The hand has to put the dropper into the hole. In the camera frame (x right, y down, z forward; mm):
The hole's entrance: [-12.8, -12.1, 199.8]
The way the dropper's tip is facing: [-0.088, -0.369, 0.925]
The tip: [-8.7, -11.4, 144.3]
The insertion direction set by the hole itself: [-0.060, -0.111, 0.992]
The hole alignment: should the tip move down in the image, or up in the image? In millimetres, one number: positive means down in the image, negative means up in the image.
6
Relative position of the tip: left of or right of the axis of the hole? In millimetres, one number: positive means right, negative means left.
1
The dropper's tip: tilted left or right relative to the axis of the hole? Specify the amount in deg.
Left, 1.8°
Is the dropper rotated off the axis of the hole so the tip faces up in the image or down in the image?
Up
